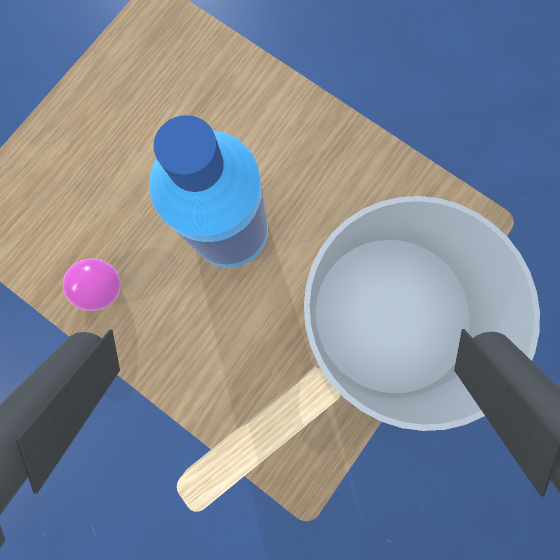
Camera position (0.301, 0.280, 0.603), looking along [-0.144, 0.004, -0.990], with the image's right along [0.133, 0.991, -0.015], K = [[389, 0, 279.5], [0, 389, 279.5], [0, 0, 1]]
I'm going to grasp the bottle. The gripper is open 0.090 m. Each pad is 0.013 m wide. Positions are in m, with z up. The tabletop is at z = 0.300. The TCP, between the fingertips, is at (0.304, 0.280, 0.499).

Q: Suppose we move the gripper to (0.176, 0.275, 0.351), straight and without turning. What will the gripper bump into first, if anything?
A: The bottle

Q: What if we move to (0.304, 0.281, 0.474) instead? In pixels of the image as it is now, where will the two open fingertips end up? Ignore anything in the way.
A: (153, 346) and (429, 346)
